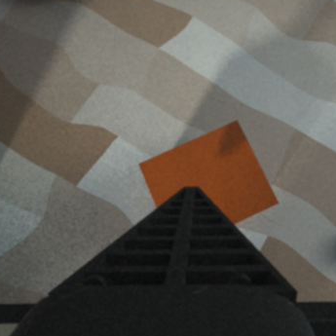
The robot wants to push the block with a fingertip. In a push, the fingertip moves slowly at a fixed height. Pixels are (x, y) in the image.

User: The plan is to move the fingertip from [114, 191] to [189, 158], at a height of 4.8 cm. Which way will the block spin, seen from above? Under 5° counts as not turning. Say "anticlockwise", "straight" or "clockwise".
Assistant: clockwise
